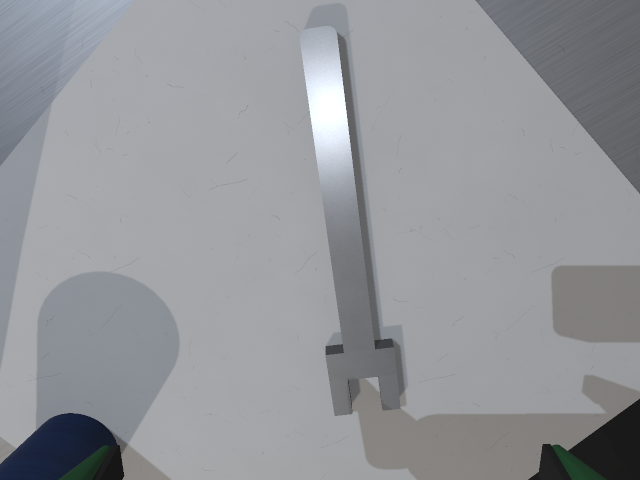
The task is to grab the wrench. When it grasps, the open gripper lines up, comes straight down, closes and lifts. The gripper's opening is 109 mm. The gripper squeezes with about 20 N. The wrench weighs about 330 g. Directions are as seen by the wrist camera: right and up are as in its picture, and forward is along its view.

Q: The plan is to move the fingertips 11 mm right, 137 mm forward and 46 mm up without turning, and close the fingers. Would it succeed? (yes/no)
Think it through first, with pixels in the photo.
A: Open fingertips: (240, 263) and (452, 261)
Their height above the table: 14 mm
Way in: clear.
Between the pads: nothing. They close 4 mm short of it.
Answer: no

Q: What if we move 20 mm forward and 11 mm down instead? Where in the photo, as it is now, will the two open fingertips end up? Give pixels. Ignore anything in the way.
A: (147, 467) and (511, 466)

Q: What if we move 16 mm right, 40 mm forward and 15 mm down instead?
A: (212, 455) and (537, 455)

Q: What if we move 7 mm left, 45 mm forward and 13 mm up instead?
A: (150, 368) and (466, 366)

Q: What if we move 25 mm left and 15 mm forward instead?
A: (56, 438) and (433, 438)

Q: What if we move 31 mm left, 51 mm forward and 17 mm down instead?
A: (89, 449) and (394, 448)

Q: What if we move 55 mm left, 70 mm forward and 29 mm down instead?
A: (49, 460) and (326, 460)

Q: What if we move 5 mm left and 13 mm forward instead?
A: (121, 441) and (503, 440)
